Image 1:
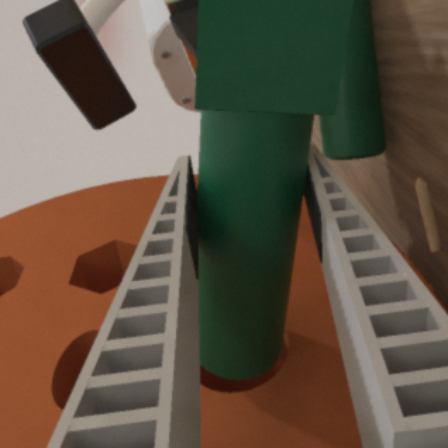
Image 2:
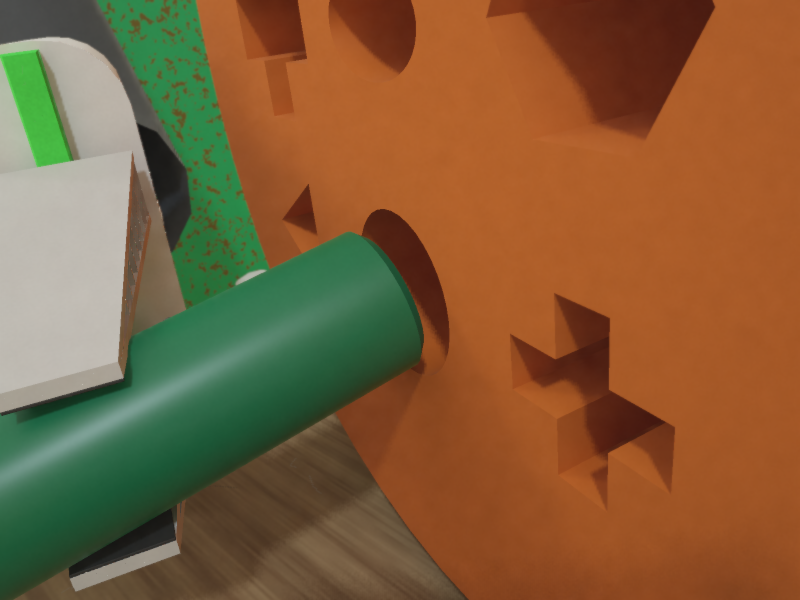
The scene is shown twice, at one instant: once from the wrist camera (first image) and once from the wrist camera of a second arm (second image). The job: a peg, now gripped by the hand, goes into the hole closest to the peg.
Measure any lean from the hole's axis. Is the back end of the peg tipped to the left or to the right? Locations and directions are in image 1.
right
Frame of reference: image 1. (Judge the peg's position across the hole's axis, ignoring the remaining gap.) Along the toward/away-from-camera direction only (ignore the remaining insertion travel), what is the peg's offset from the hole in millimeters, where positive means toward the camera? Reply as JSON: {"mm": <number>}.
{"mm": 1.4}
